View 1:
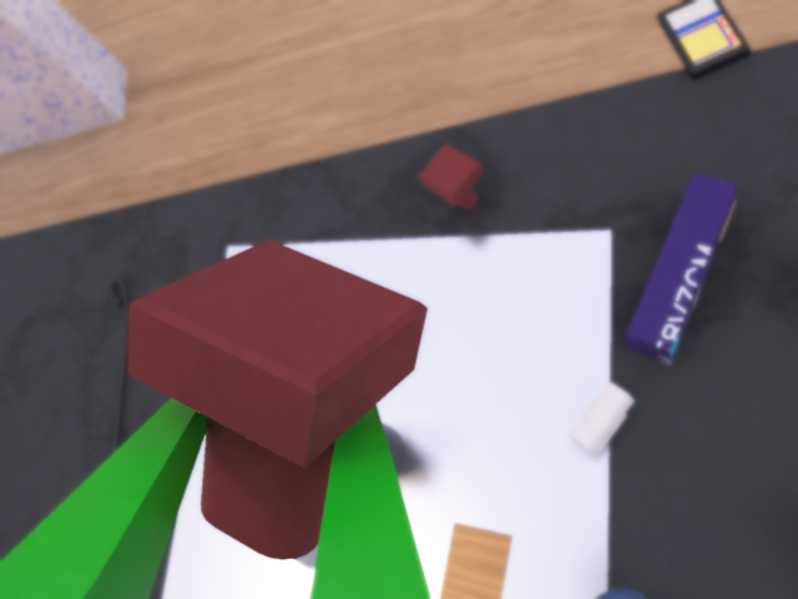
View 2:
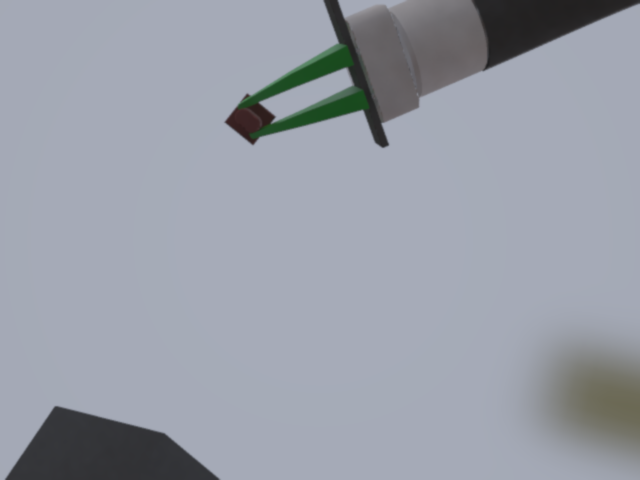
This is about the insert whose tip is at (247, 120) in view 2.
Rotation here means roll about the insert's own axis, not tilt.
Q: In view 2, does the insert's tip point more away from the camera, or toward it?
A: Toward

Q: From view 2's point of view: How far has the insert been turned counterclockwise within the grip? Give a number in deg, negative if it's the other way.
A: +29

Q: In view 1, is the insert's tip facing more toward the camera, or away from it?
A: Away
